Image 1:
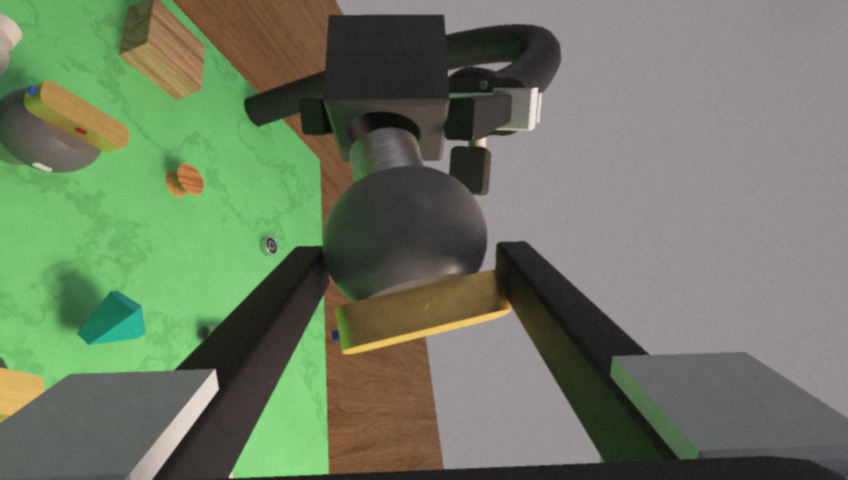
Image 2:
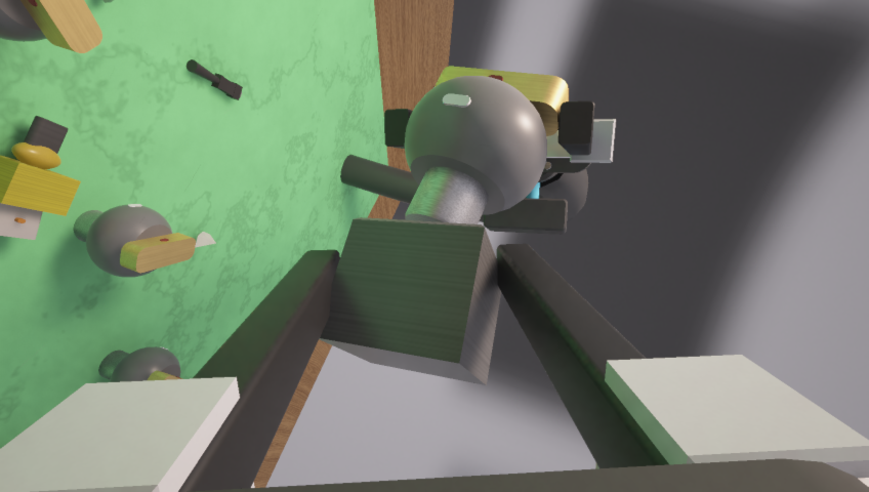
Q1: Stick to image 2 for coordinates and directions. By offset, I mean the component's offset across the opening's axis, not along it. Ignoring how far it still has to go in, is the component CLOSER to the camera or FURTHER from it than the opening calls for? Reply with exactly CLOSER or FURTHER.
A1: FURTHER

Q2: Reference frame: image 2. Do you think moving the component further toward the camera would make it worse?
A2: No

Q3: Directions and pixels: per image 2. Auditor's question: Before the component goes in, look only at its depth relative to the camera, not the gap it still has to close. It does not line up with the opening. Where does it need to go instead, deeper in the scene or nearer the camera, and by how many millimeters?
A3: Nearer the camera, 3.0 mm

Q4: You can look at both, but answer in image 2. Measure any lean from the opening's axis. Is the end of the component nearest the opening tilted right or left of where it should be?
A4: left

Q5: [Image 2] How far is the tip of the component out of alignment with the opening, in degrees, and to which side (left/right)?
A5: 11 degrees, left

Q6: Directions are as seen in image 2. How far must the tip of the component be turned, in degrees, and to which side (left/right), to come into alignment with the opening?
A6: 11 degrees, right

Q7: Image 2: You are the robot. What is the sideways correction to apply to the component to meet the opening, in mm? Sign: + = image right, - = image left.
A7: -1.5 mm

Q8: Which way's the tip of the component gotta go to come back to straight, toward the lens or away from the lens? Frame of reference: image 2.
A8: Toward
